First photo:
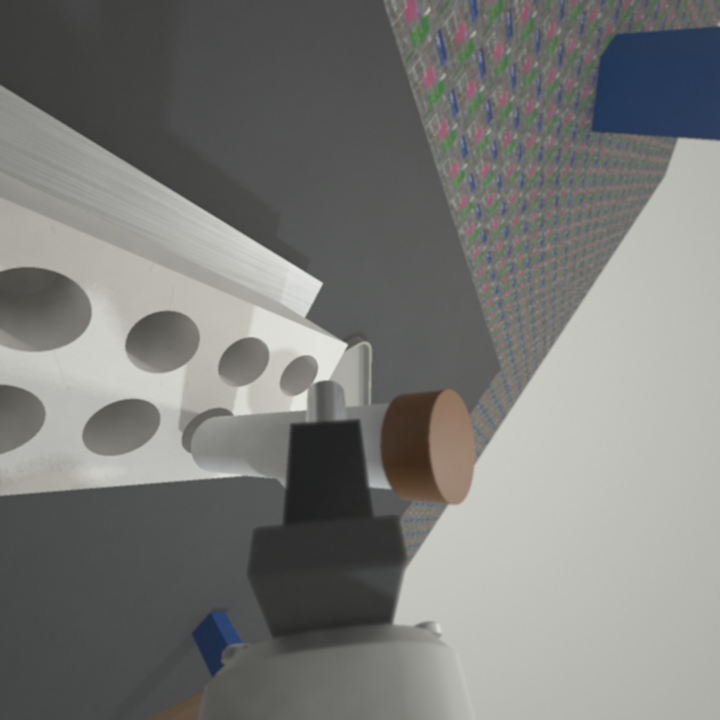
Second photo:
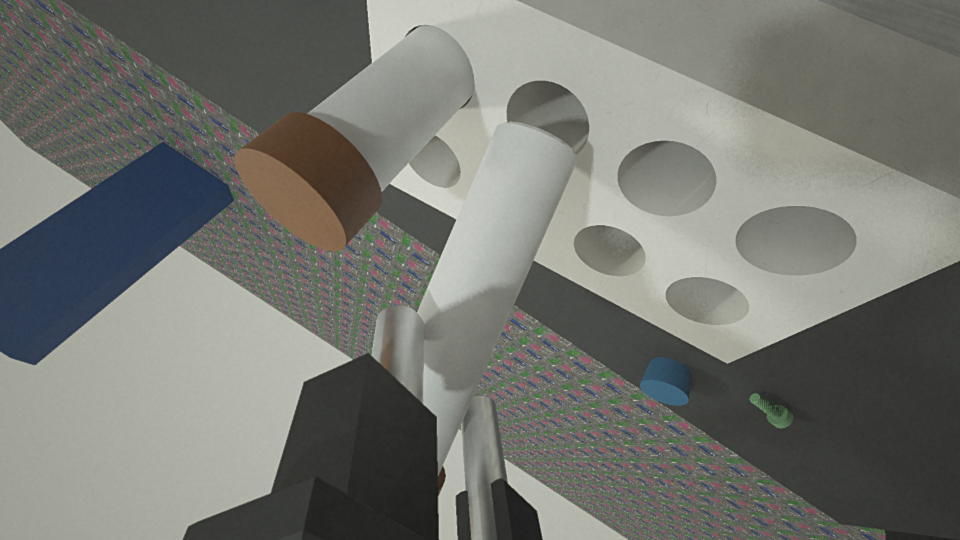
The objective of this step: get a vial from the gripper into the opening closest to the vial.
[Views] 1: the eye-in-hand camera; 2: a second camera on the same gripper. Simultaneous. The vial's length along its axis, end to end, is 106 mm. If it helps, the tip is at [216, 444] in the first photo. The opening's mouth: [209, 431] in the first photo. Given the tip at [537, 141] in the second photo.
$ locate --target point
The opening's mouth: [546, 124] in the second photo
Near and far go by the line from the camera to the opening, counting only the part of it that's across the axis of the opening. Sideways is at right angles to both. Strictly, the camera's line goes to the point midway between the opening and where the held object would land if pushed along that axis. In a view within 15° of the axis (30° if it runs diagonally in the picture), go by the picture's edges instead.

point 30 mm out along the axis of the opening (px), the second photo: [496, 193]
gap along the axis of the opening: 8.6 mm
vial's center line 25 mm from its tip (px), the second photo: [499, 230]
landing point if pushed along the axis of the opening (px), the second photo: [550, 123]
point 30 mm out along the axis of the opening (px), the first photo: [244, 474]
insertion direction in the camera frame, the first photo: [-0.69, -0.44, 0.57]

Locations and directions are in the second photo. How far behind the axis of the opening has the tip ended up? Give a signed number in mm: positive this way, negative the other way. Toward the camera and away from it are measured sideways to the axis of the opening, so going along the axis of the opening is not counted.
-1.0

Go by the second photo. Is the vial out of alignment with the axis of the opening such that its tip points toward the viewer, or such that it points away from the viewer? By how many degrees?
toward, 33°

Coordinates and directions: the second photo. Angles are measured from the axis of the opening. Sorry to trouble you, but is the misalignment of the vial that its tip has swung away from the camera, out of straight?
No
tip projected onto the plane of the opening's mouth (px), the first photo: [207, 432]
